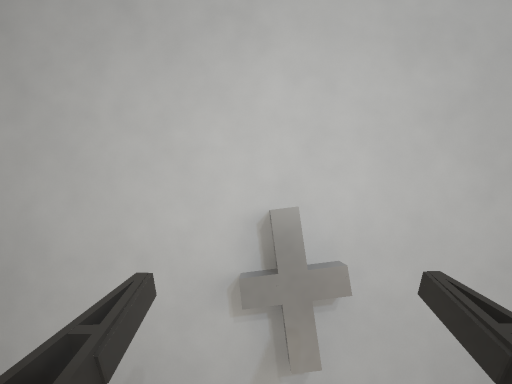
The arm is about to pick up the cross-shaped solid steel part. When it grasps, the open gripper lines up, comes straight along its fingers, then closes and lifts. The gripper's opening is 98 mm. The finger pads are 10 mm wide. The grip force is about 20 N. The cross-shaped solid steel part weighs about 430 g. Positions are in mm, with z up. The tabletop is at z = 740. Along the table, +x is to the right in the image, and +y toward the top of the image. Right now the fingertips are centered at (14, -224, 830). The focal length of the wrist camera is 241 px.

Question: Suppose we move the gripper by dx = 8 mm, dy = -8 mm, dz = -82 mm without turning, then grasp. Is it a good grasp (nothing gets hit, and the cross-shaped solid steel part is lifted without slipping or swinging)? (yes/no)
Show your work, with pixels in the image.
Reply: Open fingertips: (215, 264) and (354, 263)
Their height above the table: 8 mm
Way in: clear.
The fingers overlap it by 13 mm from their tips.
Width at the pads: 73 mm
Once gripped, the pads press on it head-on.
Weight: about 430 g
Center of mass: (293, 283)
The pads can hold that.
Answer: yes

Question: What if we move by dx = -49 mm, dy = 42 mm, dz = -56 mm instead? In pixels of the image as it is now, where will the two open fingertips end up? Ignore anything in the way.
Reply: (118, 189) and (275, 187)

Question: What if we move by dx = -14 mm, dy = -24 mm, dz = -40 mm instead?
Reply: (158, 310) and (344, 310)
